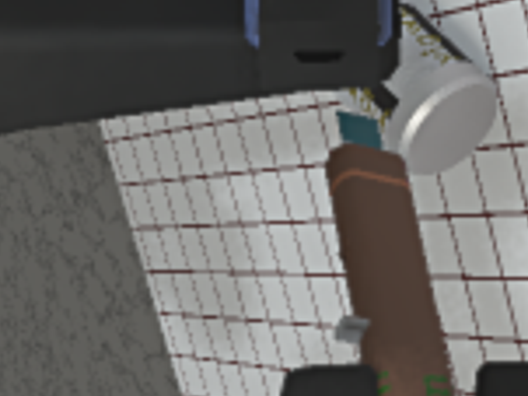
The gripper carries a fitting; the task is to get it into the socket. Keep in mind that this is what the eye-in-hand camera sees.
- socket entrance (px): (319, 56)
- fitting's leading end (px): (355, 117)
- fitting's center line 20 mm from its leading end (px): (386, 272)
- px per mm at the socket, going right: 11.0
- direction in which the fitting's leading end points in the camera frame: [-0.11, -0.74, 0.66]
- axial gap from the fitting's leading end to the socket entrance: 5 mm
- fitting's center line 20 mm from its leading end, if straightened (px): (361, 273)
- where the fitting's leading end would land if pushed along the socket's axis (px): (353, 79)
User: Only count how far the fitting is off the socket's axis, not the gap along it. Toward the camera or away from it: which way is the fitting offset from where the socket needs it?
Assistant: Away
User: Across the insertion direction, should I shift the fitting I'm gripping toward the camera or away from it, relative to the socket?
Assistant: I should shift it toward the camera.
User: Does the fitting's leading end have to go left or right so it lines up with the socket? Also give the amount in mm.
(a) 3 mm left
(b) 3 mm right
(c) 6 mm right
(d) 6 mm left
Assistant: a
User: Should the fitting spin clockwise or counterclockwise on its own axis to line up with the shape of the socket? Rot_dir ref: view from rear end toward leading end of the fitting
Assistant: counterclockwise
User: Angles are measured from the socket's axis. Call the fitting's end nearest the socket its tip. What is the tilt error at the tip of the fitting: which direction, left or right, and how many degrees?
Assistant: Left, 5.8°
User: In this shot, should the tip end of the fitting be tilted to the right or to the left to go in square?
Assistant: It should be tilted to the right.
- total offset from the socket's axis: 4 mm
